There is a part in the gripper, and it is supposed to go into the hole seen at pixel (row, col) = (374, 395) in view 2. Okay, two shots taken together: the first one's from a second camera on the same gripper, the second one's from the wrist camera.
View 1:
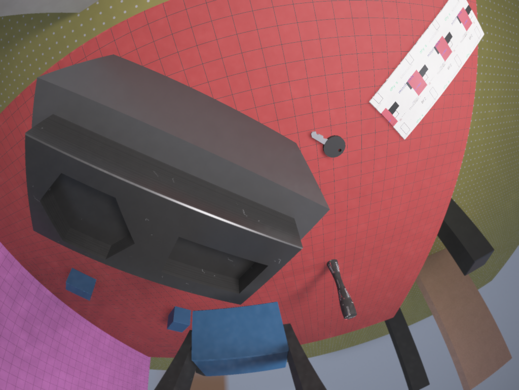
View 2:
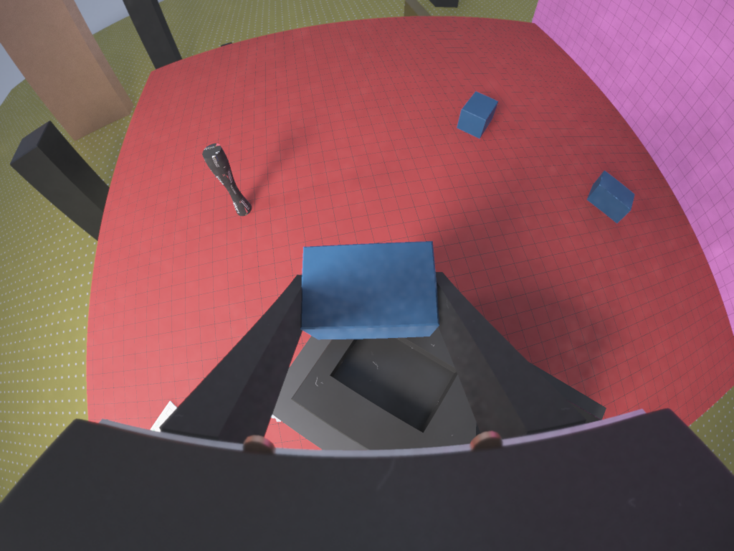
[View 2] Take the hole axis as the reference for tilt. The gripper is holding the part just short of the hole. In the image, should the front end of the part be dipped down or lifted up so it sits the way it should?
down
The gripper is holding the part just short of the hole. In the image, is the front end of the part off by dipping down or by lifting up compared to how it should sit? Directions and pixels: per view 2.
up
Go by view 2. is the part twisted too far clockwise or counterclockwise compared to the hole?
counterclockwise
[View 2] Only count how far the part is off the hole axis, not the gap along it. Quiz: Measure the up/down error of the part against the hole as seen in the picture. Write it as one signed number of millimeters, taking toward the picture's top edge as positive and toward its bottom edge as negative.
+32.2 mm
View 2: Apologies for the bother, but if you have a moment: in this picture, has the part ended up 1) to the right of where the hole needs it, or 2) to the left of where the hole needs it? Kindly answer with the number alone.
2
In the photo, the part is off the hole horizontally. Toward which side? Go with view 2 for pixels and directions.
The left side
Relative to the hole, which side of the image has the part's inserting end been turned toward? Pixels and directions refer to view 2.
Right
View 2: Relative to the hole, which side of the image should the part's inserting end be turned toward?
Left
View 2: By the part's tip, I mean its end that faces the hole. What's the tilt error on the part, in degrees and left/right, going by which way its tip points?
3° right
